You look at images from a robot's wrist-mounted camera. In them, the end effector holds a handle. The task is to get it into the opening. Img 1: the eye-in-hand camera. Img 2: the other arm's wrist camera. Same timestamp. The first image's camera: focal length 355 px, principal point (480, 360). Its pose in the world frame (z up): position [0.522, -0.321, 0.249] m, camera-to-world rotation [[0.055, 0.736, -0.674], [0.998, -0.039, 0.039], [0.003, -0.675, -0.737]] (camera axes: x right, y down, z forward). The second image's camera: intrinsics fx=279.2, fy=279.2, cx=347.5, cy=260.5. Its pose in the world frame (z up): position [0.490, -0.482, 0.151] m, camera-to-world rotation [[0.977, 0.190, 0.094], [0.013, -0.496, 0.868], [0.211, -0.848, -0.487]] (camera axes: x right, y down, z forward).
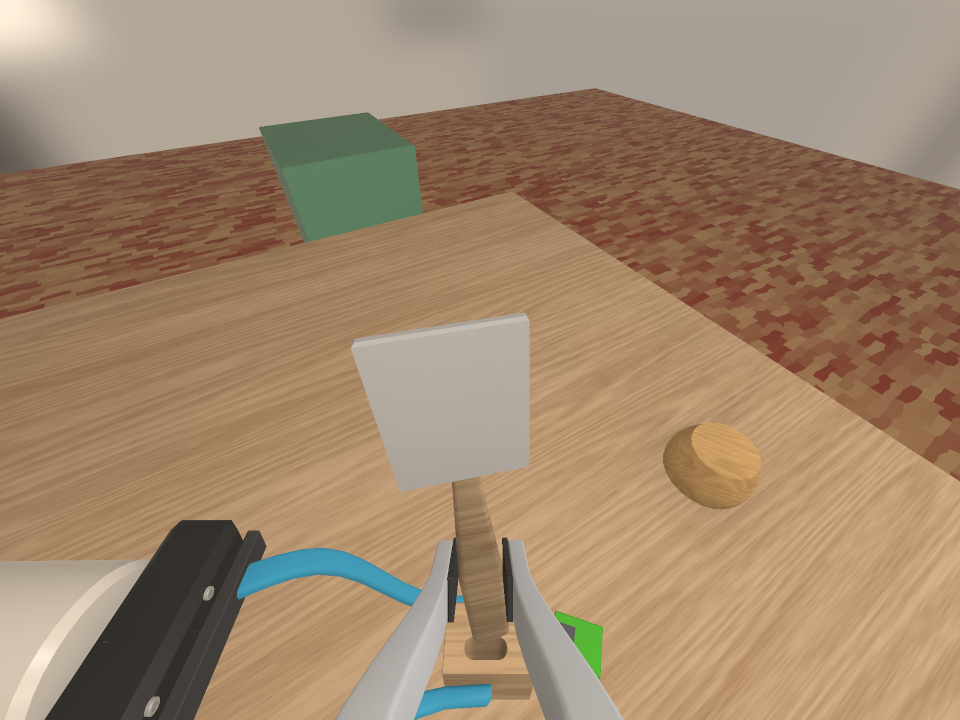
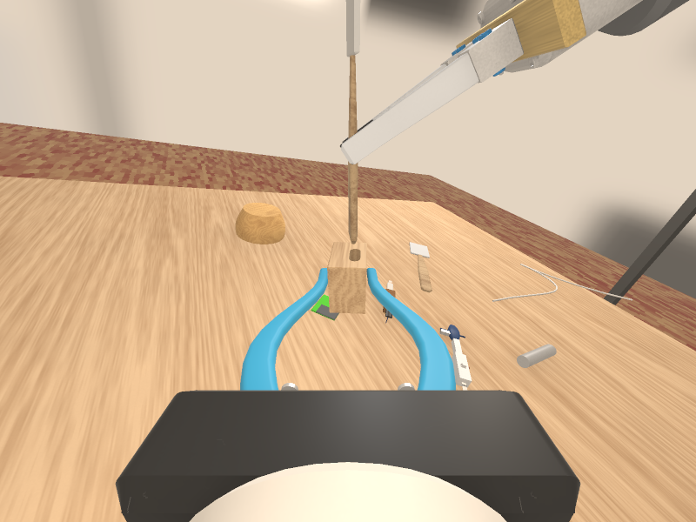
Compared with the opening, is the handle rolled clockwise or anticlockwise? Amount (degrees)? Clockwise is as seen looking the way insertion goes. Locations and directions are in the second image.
anticlockwise, 10.0 degrees
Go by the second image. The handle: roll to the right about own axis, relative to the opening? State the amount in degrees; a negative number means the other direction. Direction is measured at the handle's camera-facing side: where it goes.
+10.0
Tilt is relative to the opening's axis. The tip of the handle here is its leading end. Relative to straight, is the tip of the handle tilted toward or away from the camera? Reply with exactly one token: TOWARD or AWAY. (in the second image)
AWAY
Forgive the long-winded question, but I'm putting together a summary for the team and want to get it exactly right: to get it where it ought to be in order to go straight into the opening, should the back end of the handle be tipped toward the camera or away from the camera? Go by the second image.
Away
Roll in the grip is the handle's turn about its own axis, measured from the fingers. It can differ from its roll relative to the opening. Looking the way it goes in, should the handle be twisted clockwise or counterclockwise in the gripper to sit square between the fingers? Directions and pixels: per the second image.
It should be twisted clockwise in the gripper.
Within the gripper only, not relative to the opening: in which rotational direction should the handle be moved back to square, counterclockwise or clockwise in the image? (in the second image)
Clockwise
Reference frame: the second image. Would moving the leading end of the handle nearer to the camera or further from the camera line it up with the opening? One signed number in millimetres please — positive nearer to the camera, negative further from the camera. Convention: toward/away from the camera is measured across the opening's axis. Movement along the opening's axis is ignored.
+2.3
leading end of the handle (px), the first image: (491, 635)
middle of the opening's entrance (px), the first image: (485, 648)
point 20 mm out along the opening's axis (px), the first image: (485, 628)
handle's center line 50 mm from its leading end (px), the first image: (481, 574)
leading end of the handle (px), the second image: (352, 240)
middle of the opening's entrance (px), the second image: (354, 254)
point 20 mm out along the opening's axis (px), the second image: (355, 227)
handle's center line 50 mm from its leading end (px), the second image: (352, 163)
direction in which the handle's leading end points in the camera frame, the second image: [0.01, 0.83, 0.56]
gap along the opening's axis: 9.2 mm
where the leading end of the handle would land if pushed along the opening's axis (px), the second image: (352, 253)
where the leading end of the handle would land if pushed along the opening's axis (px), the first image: (491, 643)
